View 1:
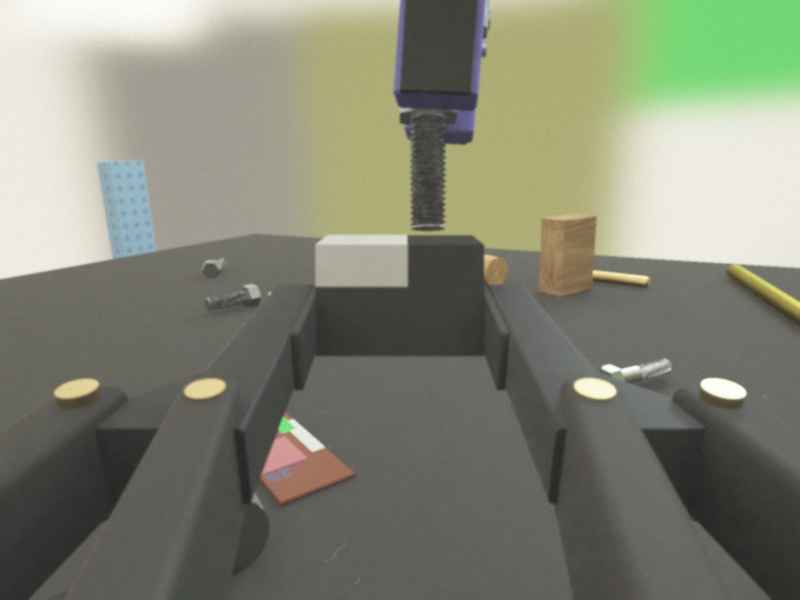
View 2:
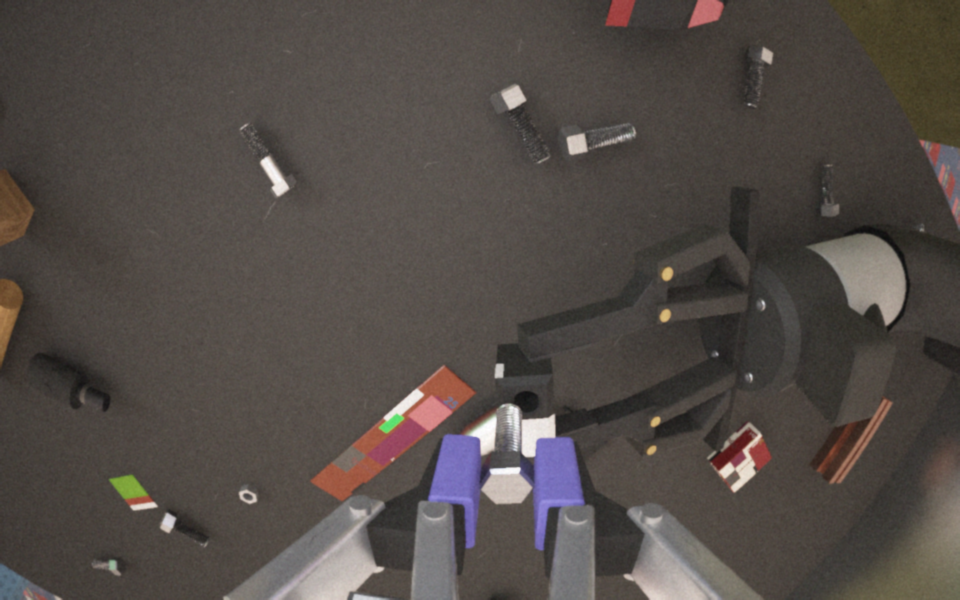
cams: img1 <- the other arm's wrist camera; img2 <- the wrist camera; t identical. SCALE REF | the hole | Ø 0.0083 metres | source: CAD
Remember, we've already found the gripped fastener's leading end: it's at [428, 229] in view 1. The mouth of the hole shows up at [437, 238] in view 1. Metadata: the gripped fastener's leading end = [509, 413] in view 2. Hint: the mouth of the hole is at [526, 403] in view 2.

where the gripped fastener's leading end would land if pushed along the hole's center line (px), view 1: [428, 241]
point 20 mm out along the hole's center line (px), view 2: [527, 445]
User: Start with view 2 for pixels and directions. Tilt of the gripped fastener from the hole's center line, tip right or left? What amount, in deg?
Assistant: 0.0°
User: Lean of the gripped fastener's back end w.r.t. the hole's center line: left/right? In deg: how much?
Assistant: 0.0°
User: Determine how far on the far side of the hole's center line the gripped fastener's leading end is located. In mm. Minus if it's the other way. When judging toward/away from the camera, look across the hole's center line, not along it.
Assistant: 2
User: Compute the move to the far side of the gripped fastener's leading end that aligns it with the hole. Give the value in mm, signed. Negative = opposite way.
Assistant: -2
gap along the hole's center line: 3 mm
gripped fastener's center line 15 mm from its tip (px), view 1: [428, 160]
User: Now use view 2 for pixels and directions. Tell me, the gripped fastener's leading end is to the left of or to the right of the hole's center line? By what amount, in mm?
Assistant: 5 mm left
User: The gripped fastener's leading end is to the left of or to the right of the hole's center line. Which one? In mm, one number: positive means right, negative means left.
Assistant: -5
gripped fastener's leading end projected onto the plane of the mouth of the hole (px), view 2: [509, 408]
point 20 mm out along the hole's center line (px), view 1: [437, 142]
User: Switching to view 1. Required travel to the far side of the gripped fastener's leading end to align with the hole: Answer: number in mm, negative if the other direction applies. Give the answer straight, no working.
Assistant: -5
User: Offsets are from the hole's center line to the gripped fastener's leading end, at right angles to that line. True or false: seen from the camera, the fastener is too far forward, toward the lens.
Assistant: False
